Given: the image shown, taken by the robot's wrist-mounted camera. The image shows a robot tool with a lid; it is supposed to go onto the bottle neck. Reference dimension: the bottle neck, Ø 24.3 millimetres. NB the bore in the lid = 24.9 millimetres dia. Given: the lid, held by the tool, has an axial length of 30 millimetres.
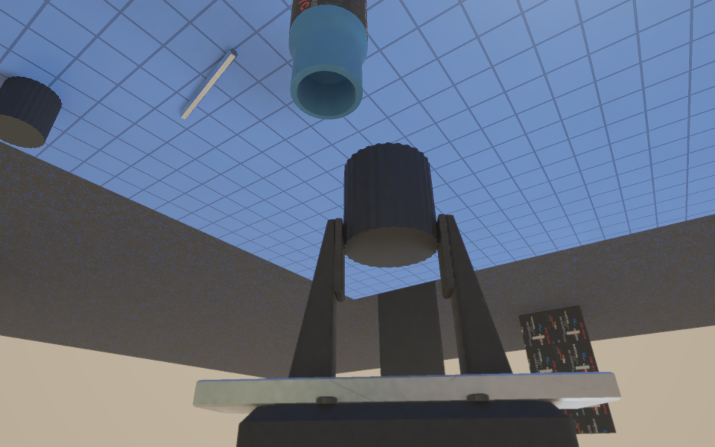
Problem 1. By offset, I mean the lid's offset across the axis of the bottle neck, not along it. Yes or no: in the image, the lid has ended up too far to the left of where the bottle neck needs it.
No
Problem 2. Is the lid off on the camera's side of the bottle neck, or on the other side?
the other side
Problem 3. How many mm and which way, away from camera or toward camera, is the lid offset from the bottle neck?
15 mm away from the camera.
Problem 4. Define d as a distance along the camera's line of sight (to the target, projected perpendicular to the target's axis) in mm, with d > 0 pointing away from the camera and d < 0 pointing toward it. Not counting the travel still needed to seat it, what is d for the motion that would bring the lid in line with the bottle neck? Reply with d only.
-15
